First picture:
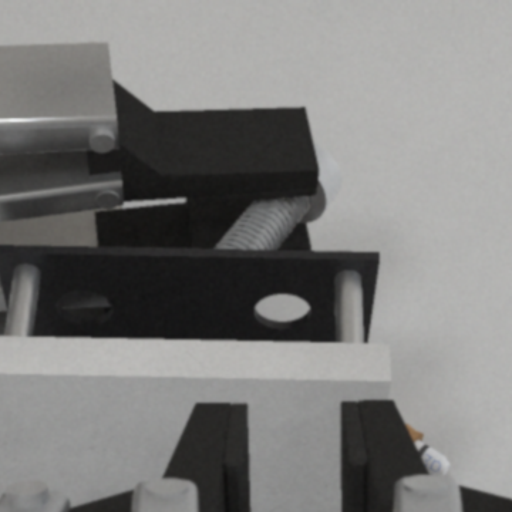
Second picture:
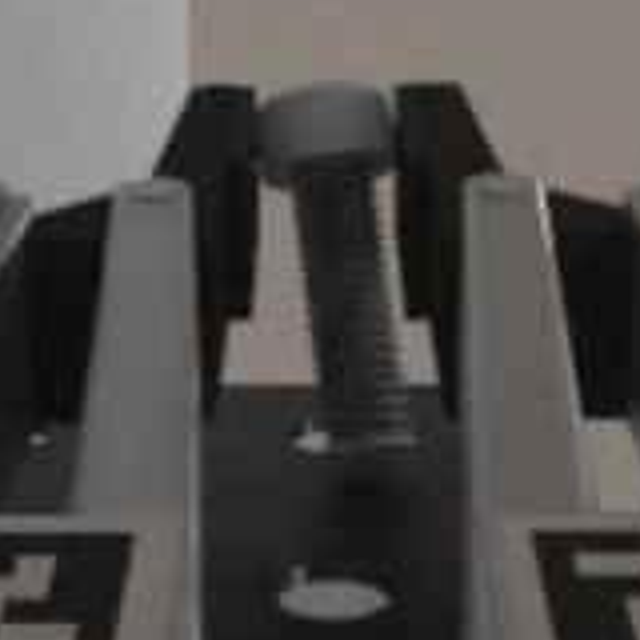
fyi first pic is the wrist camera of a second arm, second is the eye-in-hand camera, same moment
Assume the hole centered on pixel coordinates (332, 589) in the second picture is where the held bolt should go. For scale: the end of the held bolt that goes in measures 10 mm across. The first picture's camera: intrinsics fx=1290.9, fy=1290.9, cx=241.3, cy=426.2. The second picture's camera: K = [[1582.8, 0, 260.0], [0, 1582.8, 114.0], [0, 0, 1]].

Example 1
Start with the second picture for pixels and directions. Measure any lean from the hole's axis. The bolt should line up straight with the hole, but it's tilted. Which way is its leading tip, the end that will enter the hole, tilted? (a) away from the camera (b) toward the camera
b
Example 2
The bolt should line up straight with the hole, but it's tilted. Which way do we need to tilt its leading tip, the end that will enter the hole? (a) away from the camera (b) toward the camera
a
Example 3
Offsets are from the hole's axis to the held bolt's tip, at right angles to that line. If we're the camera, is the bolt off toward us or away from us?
away from us
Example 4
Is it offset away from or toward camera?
Away
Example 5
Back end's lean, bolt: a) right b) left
b
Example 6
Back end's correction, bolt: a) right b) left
a
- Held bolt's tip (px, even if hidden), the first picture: (220, 280)
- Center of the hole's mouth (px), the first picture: (85, 300)
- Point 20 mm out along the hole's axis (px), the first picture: (94, 222)
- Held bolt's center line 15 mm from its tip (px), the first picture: (256, 235)
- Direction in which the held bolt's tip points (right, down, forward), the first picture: [-0.47, 0.66, -0.58]
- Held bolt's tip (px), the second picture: (370, 450)
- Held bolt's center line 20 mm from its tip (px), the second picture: (343, 266)
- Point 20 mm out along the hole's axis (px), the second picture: (330, 374)
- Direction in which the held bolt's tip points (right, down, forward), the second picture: [0.12, 0.94, -0.31]
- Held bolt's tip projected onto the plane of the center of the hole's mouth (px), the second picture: (370, 475)
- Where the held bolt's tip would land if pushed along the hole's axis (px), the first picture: (220, 291)
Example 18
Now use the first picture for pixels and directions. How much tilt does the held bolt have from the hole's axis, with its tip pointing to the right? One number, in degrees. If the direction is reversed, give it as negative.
-28
